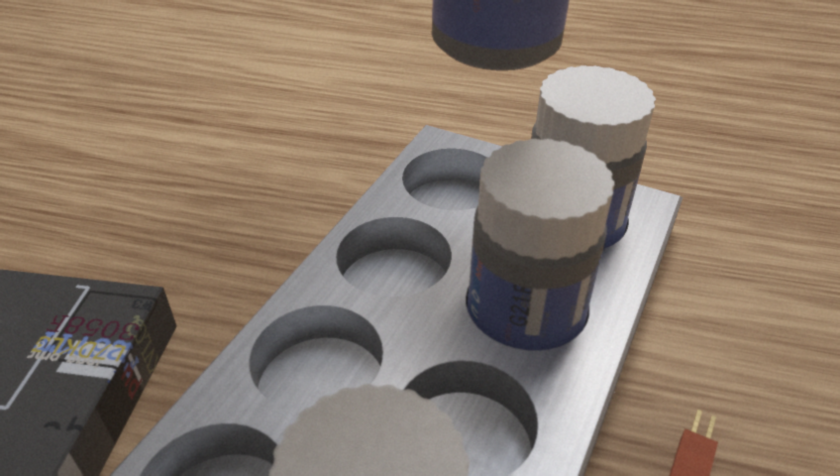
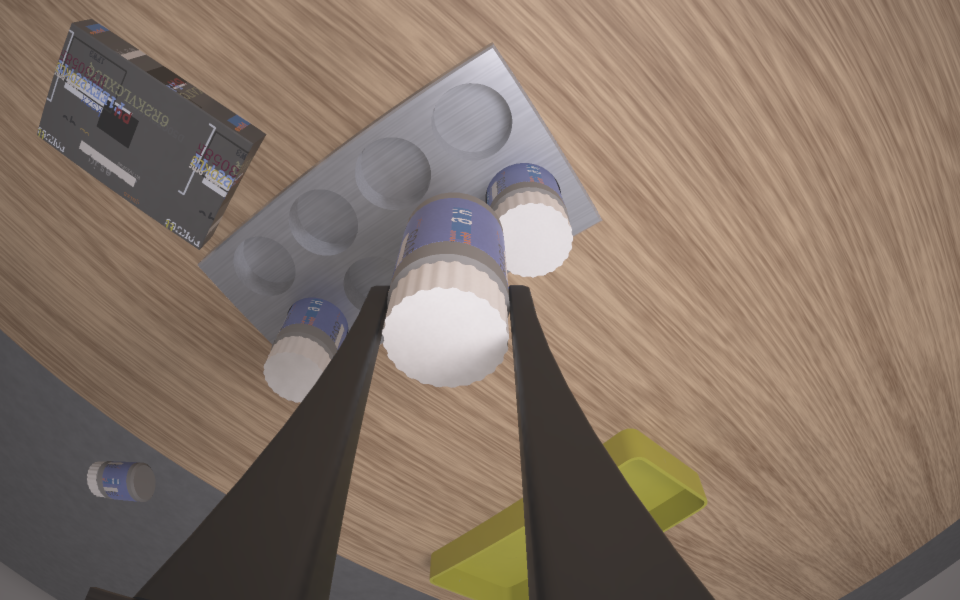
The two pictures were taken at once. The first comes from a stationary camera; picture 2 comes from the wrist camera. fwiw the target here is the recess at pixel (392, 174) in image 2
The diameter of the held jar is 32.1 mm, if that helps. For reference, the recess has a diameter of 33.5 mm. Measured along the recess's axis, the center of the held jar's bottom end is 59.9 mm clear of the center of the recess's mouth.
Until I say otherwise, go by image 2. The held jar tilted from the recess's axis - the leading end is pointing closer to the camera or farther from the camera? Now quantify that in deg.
closer, 1.4°

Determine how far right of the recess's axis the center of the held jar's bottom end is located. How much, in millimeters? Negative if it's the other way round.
28.5

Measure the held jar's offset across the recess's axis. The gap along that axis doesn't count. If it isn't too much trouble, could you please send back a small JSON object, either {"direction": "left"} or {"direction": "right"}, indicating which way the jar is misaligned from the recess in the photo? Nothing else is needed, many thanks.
{"direction": "right"}
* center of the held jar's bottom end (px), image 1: [495, 41]
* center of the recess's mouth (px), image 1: [393, 254]
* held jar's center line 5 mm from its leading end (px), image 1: [497, 22]
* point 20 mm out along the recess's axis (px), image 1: [392, 200]
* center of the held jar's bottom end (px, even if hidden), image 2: [454, 235]
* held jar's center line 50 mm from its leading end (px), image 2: [446, 326]
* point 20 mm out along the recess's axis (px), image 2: [385, 190]
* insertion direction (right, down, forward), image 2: [0.00, -0.53, 0.85]
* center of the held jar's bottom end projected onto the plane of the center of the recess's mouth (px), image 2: [460, 176]
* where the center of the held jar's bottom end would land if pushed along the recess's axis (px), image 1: [480, 224]
